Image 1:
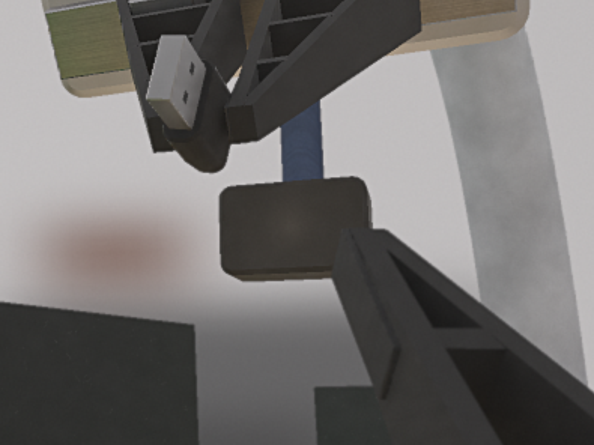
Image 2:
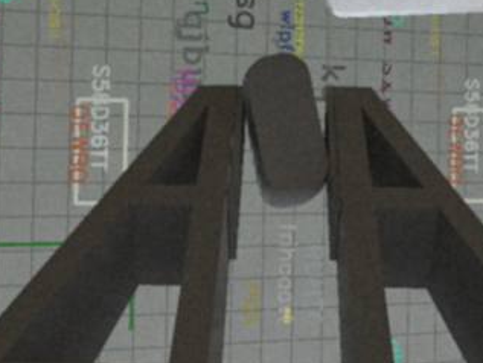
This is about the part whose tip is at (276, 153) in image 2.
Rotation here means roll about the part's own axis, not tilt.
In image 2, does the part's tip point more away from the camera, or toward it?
away
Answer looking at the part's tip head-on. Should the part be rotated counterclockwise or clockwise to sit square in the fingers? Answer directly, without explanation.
counterclockwise
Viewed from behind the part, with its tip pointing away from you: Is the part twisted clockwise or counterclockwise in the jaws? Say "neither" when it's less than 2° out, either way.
counterclockwise
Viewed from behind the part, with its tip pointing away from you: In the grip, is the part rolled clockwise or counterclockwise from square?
counterclockwise
